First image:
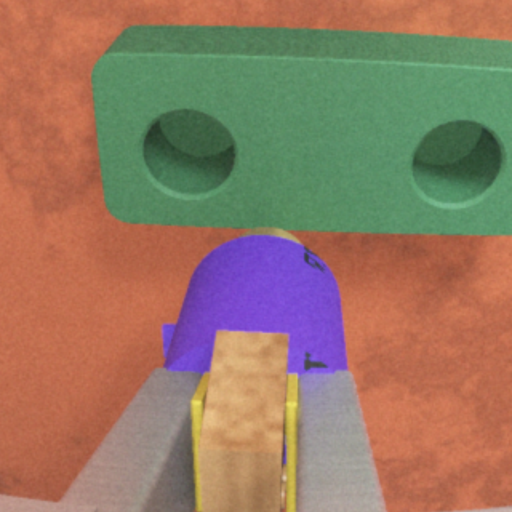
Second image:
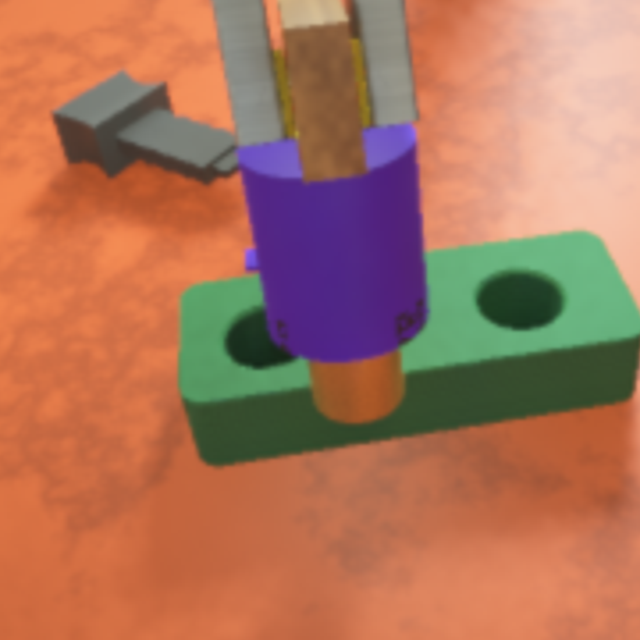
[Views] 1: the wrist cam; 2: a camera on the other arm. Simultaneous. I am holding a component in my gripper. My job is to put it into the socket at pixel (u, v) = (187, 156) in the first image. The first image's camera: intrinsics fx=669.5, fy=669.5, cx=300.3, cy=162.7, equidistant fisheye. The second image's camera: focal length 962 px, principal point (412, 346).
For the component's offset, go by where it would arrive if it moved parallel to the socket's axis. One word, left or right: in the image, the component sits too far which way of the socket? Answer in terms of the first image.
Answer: right

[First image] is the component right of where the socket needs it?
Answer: yes

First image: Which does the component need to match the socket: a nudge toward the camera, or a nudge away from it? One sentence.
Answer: It needs a nudge toward the camera.

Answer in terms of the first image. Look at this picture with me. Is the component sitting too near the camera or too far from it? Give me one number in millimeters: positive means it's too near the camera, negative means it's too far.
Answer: -24.2 mm

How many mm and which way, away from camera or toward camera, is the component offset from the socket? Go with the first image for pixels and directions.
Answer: 24.2 mm away from the camera.

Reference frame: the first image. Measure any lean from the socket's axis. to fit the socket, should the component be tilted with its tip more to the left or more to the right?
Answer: left

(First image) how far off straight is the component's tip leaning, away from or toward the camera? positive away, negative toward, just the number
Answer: +10°

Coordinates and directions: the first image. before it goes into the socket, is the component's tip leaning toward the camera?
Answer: no

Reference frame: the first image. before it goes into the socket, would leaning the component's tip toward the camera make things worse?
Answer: no
